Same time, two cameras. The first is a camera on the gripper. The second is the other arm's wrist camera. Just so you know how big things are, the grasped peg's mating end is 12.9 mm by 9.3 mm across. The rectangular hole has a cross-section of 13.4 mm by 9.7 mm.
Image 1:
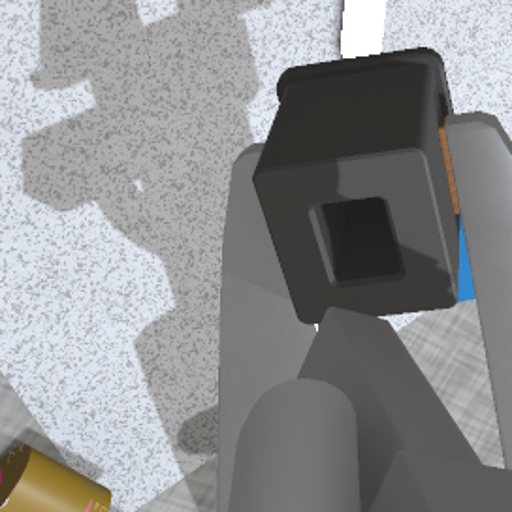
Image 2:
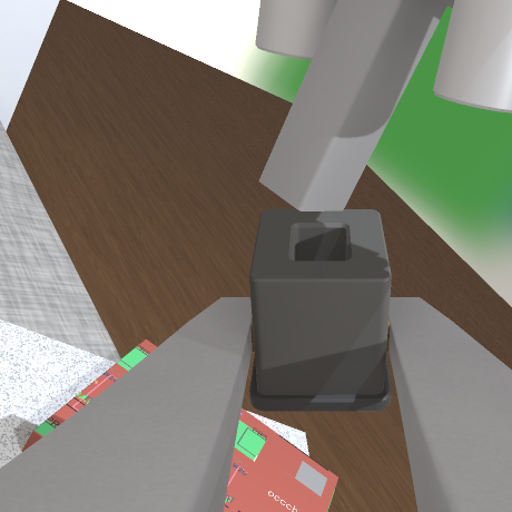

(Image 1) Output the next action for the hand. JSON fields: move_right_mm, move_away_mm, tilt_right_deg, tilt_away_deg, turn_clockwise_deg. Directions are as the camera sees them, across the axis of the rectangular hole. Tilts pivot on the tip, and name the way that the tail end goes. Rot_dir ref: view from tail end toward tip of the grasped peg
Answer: {"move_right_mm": -0.4, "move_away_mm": -9.0, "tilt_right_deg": -21, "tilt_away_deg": 16, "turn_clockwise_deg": -38}

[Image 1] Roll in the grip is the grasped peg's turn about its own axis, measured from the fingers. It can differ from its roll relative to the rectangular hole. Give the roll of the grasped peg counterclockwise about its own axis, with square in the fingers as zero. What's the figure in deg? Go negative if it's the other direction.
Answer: 2

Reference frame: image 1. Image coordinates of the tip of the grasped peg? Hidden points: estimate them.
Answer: (340, 357)

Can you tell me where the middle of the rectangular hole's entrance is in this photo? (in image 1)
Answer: (358, 243)

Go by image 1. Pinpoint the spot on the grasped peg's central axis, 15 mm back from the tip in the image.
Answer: (376, 425)

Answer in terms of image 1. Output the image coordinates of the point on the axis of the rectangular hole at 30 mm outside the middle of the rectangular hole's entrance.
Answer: (327, 411)

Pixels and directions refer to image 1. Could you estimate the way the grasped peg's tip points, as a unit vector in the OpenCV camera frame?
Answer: [-0.36, -0.26, 0.90]

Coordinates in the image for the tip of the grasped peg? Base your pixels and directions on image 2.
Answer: (302, 195)

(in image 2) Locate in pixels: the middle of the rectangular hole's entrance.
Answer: (320, 240)

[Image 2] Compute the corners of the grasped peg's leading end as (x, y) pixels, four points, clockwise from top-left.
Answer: (257, 180), (304, 182), (344, 210), (300, 211)

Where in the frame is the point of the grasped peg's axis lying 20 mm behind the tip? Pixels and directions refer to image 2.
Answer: (359, 76)

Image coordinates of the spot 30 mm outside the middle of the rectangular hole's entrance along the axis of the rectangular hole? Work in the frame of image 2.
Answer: (320, 69)

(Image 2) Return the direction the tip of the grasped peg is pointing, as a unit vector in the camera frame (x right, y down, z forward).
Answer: [-0.43, 0.81, 0.40]

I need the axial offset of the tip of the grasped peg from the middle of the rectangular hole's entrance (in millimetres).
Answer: 12.6

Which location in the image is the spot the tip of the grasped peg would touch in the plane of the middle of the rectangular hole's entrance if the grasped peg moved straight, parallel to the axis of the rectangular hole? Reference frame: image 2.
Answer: (303, 264)

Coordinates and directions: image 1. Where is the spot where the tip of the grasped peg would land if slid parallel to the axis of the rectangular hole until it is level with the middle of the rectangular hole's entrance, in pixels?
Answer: (352, 293)

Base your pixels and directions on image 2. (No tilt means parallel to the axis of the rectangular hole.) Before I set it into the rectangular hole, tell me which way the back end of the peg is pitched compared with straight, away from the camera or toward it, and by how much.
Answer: Away from the camera by 6°

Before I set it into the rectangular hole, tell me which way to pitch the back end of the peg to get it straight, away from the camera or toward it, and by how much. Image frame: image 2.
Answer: Toward the camera by 6°

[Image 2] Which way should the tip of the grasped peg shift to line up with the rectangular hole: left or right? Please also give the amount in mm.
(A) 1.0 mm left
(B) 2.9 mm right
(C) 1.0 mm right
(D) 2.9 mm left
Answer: B

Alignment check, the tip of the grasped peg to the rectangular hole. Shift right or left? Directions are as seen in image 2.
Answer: right
